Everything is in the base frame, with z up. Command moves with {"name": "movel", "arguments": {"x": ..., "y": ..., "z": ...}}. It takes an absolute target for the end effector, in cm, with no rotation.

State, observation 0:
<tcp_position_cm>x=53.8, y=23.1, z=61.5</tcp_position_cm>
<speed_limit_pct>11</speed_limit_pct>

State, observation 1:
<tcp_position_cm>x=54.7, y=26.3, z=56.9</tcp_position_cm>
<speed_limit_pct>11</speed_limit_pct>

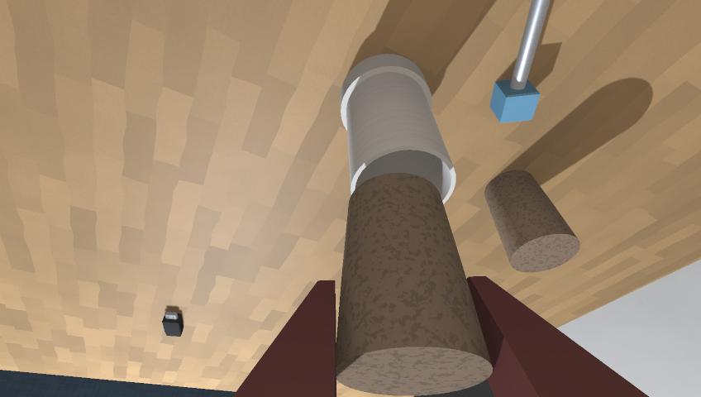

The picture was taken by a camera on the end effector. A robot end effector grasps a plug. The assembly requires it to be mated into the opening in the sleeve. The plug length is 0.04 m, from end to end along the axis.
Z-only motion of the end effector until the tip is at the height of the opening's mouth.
{"name": "movel", "arguments": {"x": 54.7, "y": 26.3, "z": 56.1}}

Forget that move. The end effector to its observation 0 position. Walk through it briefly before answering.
Now at x=54.7, y=26.3, z=56.9
Move by x=-0.9, y=-3.2, z=4.6
x: 54.7 - 0.9 = 53.8
y: 26.3 - 3.2 = 23.1
z: 56.9 + 4.6 = 61.5
Answer: {"name": "movel", "arguments": {"x": 53.8, "y": 23.1, "z": 61.5}}
